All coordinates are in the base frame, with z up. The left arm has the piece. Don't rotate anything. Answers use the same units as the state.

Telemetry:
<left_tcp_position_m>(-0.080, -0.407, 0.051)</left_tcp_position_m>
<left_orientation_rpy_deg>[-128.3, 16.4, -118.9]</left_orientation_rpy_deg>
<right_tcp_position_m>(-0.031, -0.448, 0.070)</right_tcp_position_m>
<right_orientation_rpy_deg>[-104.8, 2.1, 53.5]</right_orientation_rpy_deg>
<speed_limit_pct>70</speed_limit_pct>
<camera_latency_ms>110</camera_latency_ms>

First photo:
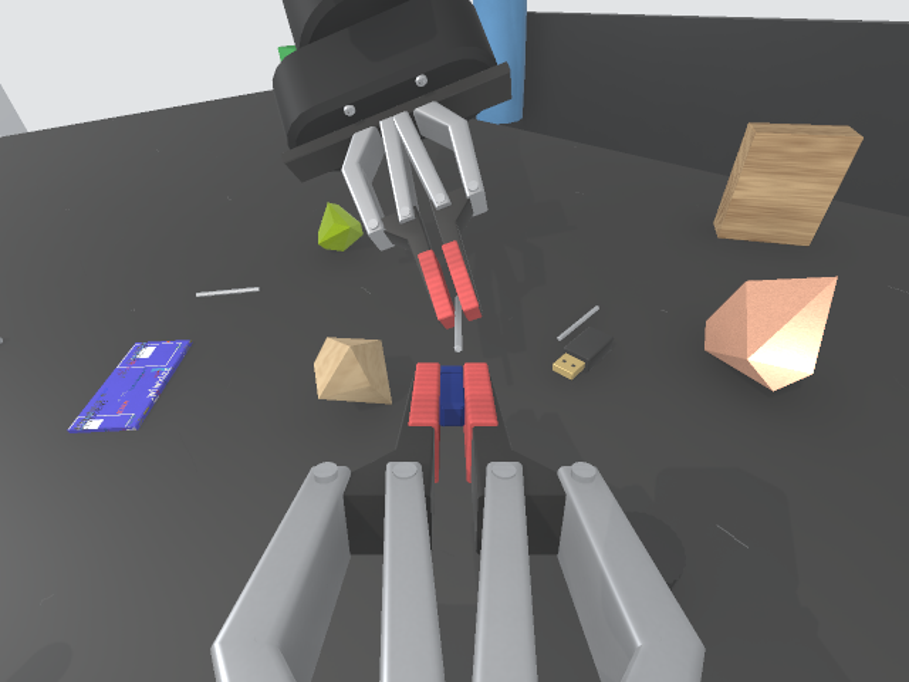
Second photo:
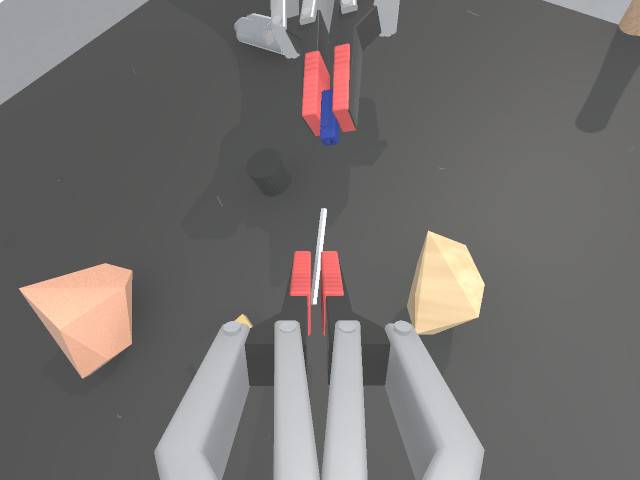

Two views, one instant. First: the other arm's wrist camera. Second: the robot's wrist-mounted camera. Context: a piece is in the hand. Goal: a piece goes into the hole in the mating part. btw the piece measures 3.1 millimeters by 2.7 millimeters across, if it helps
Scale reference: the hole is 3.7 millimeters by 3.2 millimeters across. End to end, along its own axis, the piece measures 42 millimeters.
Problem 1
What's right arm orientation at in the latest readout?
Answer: [-104.8, 2.1, 53.5]

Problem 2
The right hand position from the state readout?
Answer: (-0.031, -0.448, 0.070)

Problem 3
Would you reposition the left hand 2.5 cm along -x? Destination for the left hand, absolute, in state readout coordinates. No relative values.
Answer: (-0.105, -0.407, 0.051)
